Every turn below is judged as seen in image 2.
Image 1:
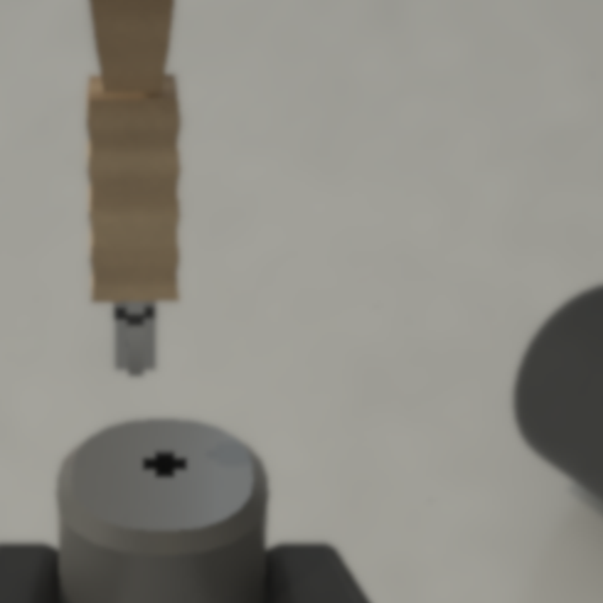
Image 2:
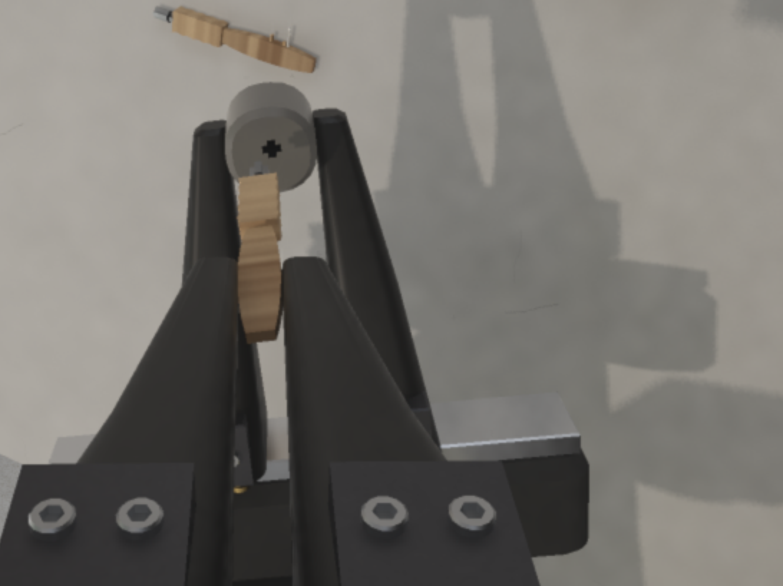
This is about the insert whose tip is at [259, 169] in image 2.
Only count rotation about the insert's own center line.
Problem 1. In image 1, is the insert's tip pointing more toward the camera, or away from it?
Away
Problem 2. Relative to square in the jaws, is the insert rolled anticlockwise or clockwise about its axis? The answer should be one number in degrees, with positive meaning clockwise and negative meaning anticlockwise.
-8
